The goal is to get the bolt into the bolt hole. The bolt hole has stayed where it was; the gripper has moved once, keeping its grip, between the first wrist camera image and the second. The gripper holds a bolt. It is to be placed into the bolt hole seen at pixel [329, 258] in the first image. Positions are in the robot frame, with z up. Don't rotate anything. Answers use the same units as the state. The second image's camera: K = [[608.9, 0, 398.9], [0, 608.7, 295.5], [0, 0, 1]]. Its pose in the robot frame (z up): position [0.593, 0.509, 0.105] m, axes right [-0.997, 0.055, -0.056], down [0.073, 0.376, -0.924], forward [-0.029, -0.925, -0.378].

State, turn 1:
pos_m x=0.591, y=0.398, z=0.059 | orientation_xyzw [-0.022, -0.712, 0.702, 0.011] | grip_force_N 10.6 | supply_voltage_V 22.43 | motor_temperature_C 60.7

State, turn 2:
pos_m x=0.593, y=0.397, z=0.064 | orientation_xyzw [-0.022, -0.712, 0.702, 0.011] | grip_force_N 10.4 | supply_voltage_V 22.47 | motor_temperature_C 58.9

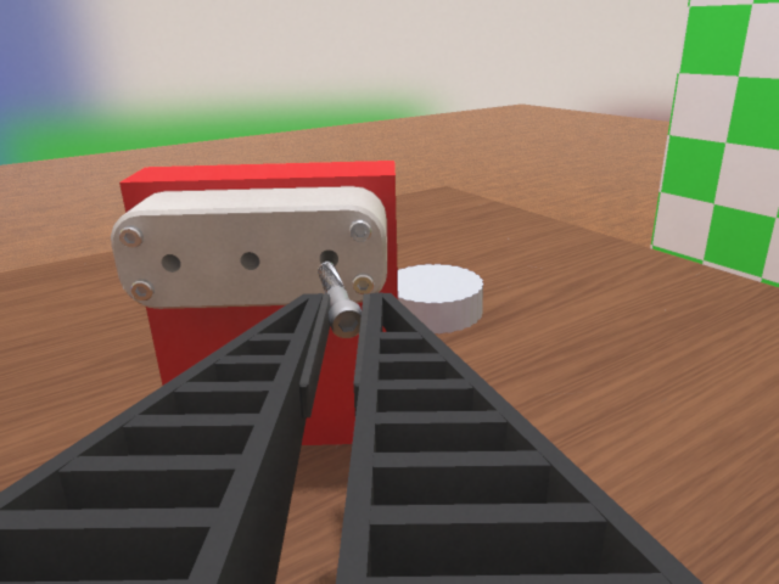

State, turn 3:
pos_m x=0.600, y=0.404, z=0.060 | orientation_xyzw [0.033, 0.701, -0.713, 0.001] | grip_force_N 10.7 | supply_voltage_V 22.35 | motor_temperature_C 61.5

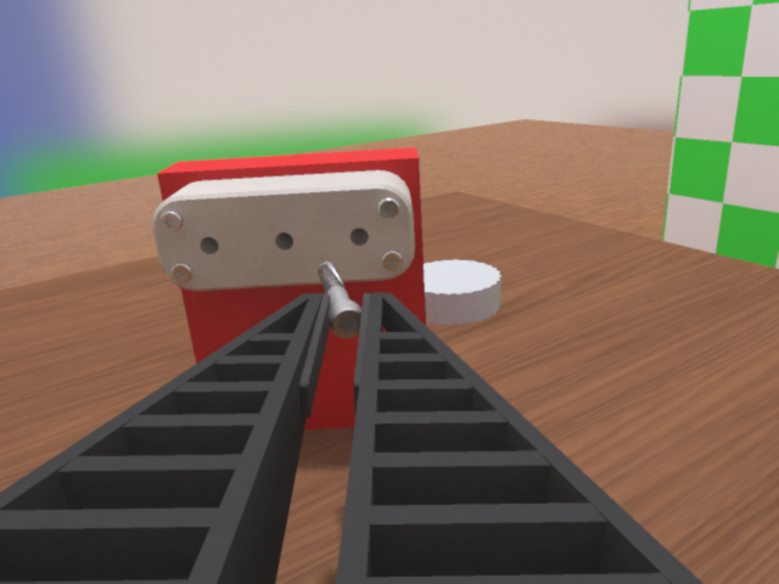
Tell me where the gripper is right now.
x=0.600, y=0.404, z=0.060
